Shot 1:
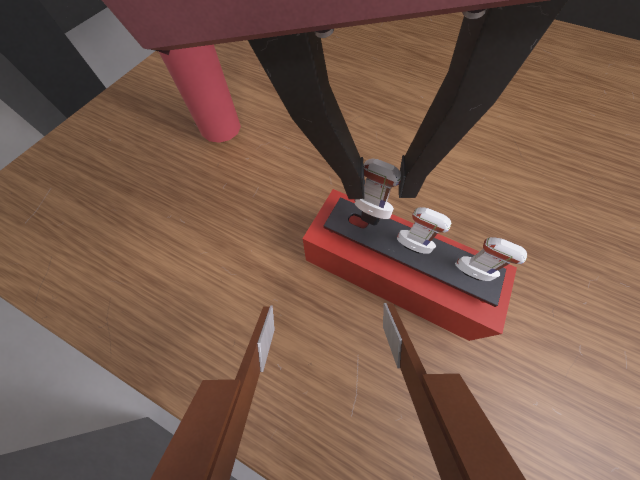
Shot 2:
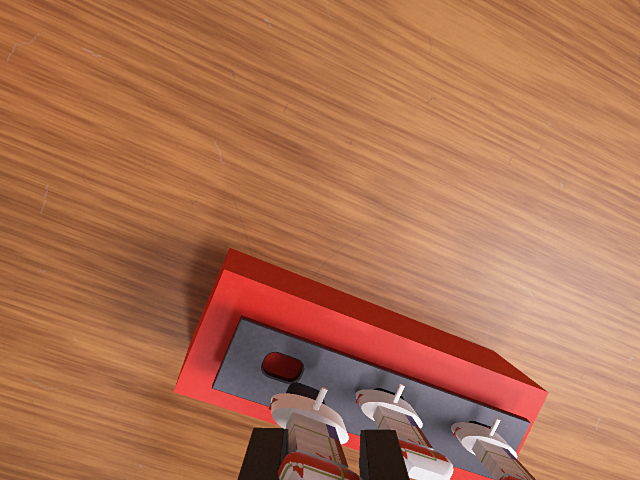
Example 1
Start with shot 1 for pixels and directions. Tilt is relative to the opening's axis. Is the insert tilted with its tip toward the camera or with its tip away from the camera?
It's tilted 2° with its tip toward the camera.
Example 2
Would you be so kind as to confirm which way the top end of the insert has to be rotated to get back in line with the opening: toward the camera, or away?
Toward
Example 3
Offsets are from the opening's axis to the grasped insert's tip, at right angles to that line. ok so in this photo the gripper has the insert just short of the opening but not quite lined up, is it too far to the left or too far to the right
too far to the right
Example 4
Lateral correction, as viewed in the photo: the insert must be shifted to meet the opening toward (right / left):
Left
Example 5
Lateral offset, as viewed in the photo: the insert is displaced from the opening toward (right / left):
Right
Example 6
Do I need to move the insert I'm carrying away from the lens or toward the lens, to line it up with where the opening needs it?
I need to move it away from the lens.
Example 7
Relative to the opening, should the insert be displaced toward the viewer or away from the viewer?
Away from the viewer
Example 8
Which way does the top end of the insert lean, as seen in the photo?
Left
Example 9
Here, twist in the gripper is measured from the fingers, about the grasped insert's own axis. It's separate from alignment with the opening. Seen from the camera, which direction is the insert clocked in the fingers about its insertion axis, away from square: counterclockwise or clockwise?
clockwise
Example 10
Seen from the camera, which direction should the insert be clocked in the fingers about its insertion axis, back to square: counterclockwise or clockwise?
counterclockwise
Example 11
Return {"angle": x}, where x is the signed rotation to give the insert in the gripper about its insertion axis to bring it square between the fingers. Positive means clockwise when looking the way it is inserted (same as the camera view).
{"angle": -24}
